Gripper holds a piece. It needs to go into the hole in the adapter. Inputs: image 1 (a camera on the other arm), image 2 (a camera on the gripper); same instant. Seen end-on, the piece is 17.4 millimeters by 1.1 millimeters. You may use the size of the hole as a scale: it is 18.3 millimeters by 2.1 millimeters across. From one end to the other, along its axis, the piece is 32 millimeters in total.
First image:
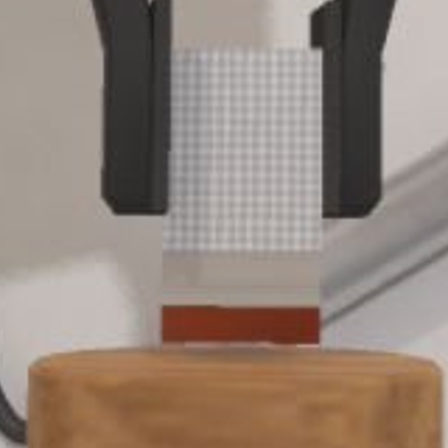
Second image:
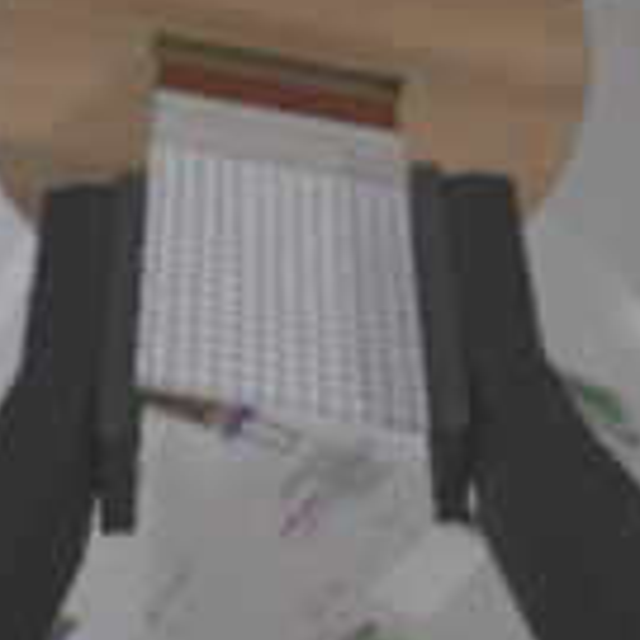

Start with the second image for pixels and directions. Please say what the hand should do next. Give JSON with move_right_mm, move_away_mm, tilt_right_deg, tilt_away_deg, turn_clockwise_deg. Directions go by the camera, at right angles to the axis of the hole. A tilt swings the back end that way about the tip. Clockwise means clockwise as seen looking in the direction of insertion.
{"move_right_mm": 0.2, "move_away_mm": 0.1, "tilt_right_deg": 0, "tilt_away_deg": 0, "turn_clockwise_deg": 0}
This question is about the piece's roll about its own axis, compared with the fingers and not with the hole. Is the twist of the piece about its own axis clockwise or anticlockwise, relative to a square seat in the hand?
Clockwise
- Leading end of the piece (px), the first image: (240, 342)
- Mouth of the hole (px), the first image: (239, 361)
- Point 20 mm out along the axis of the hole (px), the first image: (240, 177)
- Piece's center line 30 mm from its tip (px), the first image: (243, 68)
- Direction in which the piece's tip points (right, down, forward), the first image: [-0.01, 1.00, -0.07]
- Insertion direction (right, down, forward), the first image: [-0.01, 1.00, -0.08]
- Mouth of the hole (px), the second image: (279, 70)
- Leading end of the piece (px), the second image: (277, 85)
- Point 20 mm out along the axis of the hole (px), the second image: (282, 250)
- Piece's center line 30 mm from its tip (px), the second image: (282, 380)
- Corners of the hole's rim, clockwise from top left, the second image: (157, 35), (406, 82), (399, 105), (151, 59)
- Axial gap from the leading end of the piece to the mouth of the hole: 2.0 mm
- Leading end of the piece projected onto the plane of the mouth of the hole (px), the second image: (277, 69)
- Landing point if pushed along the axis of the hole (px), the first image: (240, 361)
